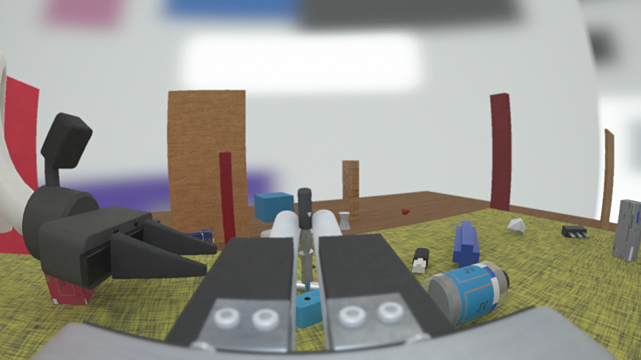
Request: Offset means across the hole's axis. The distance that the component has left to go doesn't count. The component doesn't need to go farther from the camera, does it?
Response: No, it doesn't.
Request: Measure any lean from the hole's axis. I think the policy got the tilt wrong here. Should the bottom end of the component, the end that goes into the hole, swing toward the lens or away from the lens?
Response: toward
